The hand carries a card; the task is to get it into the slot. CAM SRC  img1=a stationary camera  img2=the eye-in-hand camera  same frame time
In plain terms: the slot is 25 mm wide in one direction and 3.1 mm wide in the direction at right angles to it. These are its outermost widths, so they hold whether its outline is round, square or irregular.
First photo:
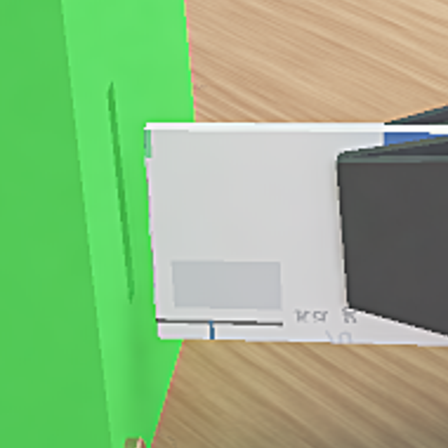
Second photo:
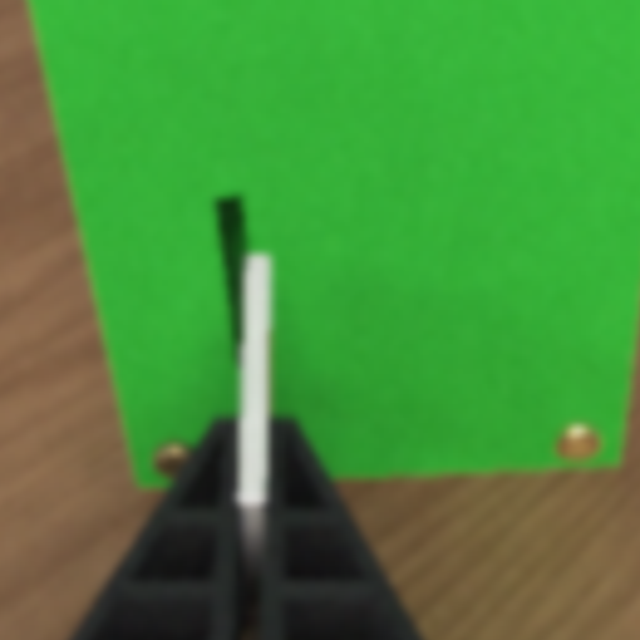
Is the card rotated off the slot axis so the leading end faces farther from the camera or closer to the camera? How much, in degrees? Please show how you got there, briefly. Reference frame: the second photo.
If it were straight, the card would be seen about 44° from end-on
It's seen about 45° from end-on
Its back end leans 45 - 44 = 1° farther from the camera, so its leading end points closer to the camera
So: 1° closer
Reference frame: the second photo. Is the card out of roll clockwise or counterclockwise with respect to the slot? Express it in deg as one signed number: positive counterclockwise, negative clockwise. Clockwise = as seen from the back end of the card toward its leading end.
-4
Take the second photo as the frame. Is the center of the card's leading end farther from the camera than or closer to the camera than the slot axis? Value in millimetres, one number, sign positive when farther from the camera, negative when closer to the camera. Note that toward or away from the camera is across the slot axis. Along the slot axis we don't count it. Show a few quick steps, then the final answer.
The second photo: leading end at [260, 338], slot at [239, 287]
The first photo: leading end at [151, 231], slot at [121, 194]
Let g be the gap along the axis, d the offset away from the second photo's camera, and s the offset to the right in the second photo
s ≈ 2.4 mm
In the second photo it looks 5.4 mm out along the axis: 0.66 g + 0.75 d - 0.01 s = 5.4
In the first photo it looks 3.2 mm out along the axis: 0.98 g + 0.07 d + 0.19 s = 3.2
Solving: g = 2.4 mm, d = 5.1 mm
So: 5.1
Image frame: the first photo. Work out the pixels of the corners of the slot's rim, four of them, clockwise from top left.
[112, 79], [134, 291], [129, 305], [107, 92]
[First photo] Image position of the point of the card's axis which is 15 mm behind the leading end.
[292, 233]
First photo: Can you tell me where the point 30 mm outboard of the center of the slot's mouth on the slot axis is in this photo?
[409, 194]
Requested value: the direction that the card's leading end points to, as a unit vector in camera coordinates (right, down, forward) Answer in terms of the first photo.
[-0.98, 0.00, 0.19]
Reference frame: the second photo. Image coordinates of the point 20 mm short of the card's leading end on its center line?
[256, 481]
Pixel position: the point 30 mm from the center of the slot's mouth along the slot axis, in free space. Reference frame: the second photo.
[230, 505]
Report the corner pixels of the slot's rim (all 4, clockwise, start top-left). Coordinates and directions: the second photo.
[212, 196], [242, 194], [263, 369], [236, 370]
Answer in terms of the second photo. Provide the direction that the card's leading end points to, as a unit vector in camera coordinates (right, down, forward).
[0.00, -0.68, 0.73]
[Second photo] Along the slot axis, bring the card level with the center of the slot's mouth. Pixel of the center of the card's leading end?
[260, 323]
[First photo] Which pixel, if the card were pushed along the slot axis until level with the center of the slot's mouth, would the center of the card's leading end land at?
[129, 231]
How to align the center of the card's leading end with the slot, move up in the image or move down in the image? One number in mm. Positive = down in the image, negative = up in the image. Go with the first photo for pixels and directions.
-3.8
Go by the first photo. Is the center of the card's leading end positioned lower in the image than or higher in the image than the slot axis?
lower
